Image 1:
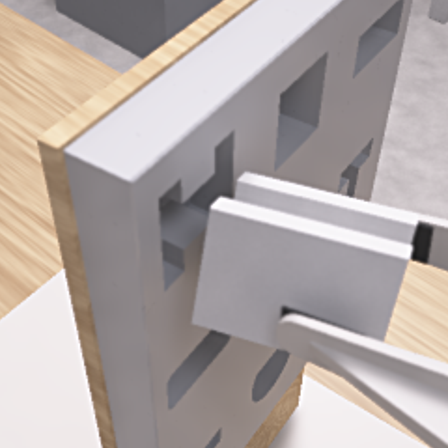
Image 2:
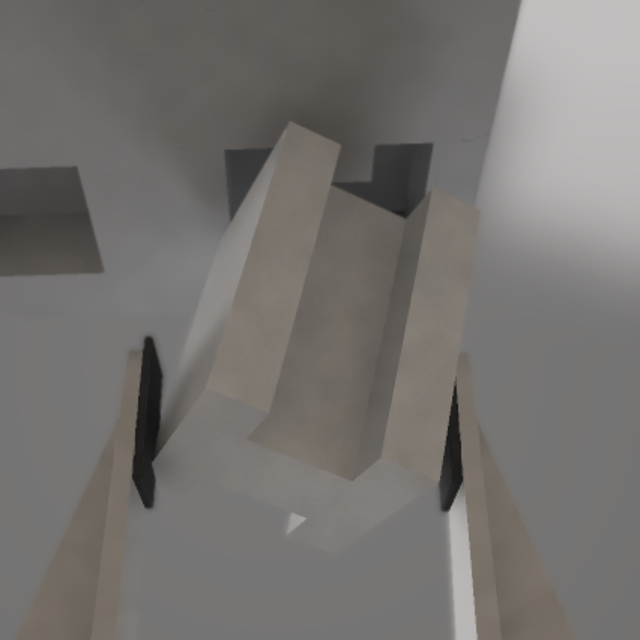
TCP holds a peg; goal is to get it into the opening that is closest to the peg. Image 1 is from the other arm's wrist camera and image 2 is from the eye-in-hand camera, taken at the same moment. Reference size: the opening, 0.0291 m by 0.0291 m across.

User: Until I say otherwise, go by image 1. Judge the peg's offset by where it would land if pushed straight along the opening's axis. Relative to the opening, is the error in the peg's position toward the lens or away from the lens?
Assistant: Away from the lens
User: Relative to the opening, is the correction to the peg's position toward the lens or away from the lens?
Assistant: Toward the lens
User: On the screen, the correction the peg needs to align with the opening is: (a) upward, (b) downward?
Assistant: (a) upward
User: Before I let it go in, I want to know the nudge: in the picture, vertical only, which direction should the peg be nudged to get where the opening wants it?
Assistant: Up
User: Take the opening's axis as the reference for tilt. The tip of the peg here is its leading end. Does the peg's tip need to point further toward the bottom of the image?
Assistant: No
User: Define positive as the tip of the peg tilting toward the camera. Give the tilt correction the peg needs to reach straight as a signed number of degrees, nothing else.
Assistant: -10.9
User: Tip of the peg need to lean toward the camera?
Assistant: No
